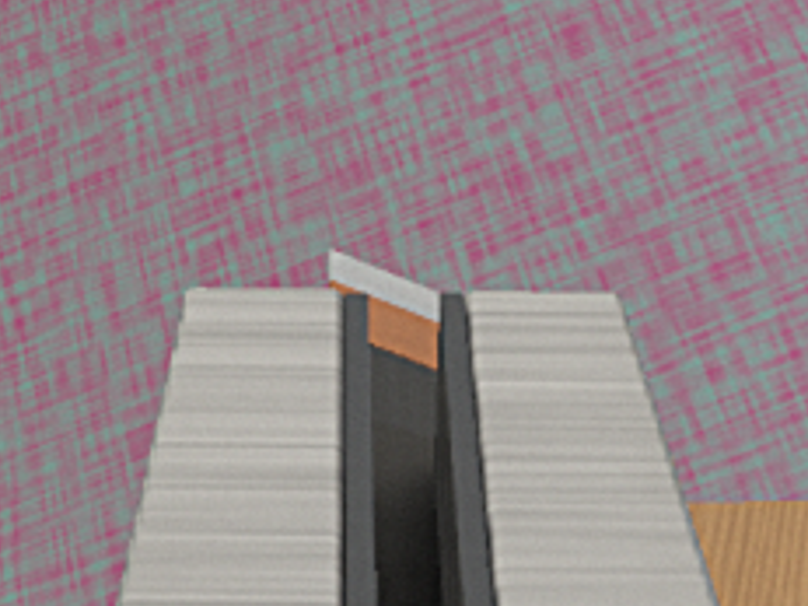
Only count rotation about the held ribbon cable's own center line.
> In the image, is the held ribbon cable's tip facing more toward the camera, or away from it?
Away
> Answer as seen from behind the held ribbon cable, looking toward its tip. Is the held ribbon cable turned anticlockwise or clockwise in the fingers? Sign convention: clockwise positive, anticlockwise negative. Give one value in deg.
23
